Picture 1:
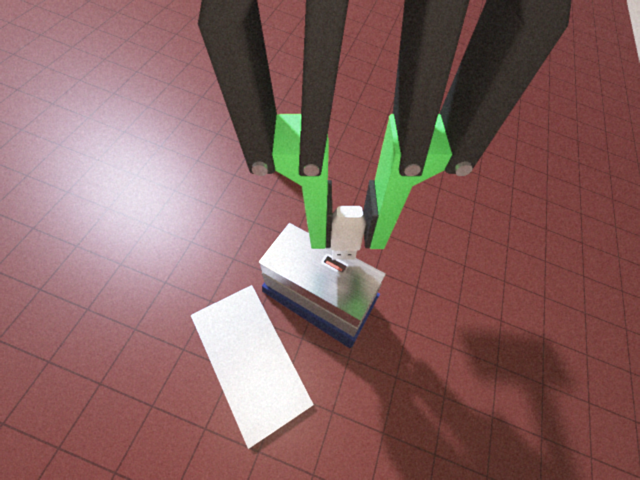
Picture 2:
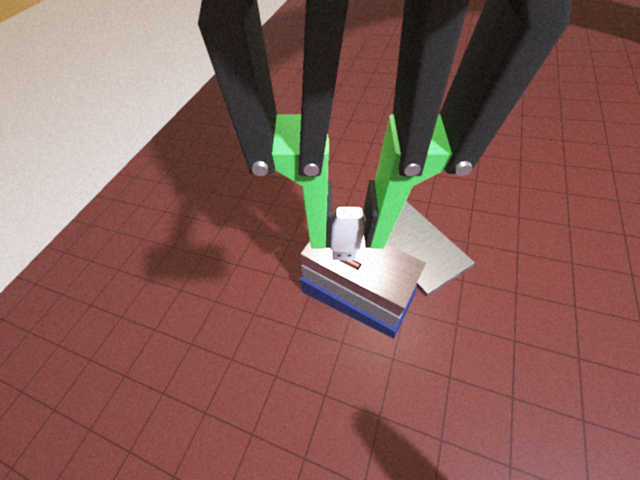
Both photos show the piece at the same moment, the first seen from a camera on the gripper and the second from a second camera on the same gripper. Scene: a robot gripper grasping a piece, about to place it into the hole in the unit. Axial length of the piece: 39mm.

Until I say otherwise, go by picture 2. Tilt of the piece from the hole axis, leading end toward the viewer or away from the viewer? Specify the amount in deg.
away, 0.4°
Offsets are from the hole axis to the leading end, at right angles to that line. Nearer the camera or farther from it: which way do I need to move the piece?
Farther from it.
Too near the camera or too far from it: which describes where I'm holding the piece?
Too near the camera.
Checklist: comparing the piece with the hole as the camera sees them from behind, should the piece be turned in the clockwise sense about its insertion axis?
Yes
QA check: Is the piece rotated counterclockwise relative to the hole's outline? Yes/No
Yes
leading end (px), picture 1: x=343, y=256
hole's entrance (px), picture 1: x=334, y=264
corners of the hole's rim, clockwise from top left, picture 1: x=327, y=255, x=347, y=265, x=342, y=273, x=322, y=262
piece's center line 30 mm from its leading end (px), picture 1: x=347, y=223
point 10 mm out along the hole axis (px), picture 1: x=336, y=255
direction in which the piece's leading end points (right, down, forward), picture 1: [0.00, 0.51, 0.86]
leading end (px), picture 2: x=343, y=256
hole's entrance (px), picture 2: x=350, y=262
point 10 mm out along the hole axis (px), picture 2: x=351, y=253
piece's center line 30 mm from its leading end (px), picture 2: x=347, y=224
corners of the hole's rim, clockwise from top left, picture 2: x=342, y=253, x=362, y=263, x=358, y=271, x=337, y=260
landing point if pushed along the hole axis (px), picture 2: x=342, y=263
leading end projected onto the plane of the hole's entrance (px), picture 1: x=342, y=262
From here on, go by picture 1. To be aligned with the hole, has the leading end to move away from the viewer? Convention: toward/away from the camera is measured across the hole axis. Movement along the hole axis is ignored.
no
